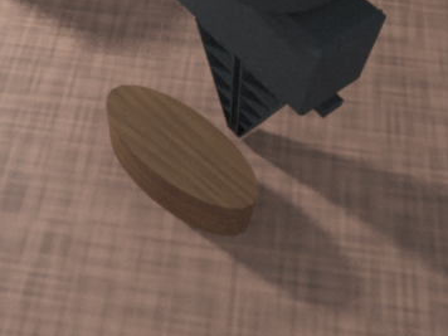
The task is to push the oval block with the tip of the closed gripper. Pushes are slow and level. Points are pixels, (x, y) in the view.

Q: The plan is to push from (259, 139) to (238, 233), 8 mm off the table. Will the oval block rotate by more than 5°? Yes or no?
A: Yes
